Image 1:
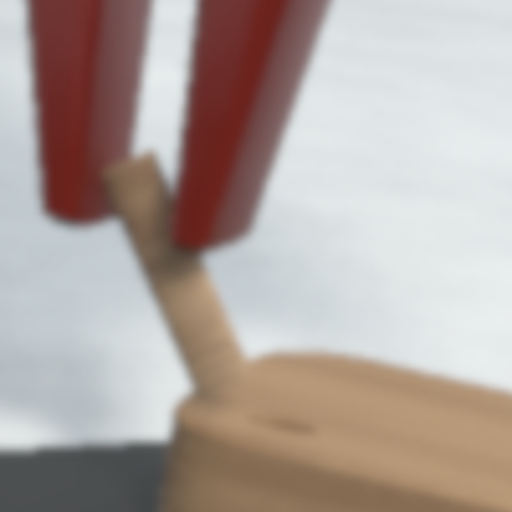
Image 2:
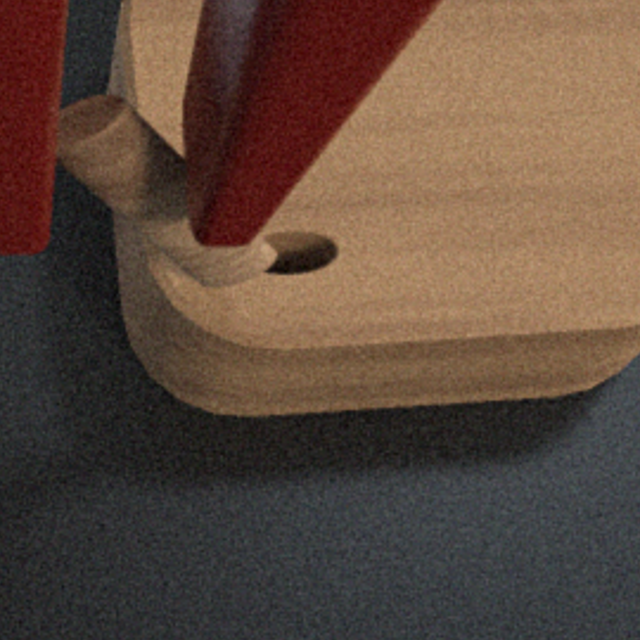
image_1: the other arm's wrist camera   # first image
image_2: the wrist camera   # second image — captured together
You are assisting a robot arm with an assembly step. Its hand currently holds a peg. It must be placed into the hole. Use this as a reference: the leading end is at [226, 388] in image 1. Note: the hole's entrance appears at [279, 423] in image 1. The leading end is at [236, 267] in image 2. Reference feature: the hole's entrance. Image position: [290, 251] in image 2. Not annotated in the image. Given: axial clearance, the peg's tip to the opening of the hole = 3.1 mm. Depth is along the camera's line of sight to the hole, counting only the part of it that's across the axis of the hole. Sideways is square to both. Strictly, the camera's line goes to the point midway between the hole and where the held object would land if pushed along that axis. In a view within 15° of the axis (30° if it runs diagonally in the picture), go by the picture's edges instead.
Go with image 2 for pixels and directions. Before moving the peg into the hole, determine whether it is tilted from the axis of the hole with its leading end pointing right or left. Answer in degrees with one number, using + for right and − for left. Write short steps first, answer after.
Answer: Leading end at [236, 267]
20 mm back along its center line: [120, 159]
If it were straight, that would be at [291, 124]
The difference has a component of 147.1 px left
At about 14.41 px/mm, that's 147.1 / 14.41 = 10.2 mm
Its top leans asin(10.2 / 20) = 31° that way, so its leading end points right
Answer: 31
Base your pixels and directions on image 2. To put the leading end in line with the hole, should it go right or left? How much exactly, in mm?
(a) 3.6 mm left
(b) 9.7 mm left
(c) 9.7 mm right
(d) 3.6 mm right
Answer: d
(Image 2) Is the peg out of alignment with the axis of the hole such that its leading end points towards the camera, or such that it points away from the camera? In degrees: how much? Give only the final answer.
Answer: away, 17°
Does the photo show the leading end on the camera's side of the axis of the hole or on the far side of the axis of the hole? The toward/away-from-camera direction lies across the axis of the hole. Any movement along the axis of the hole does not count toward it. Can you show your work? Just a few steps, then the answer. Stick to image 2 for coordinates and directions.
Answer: Image 2: leading end at [236, 267], hole at [290, 251]
Image 1: leading end at [226, 388], hole at [279, 423]
Let g be the gap along the axis, d the offset away from image 2's camera, and s the offset to the right in image 2
s ≈ -3.6 mm
In image 2 it looks -2.7 mm out along the axis: 0.51 g + 0.86 d + 0.02 s = -2.7
In image 1 it looks 2.8 mm out along the axis: 0.96 g + 0.2 d - 0.2 s = 2.8
Solving: g = 3.2 mm, d = -5.0 mm
Answer: camera's side
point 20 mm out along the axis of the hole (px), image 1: [306, 238]
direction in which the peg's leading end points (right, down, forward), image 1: [0.41, 0.91, -0.06]
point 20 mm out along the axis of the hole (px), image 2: [353, 111]
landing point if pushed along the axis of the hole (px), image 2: [229, 285]
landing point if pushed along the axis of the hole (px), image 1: [222, 417]
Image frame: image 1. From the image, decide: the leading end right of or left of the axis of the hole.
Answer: left
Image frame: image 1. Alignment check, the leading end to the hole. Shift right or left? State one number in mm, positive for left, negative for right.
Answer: -6.0
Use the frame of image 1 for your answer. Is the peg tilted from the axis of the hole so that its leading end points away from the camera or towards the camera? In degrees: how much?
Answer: towards, 14°
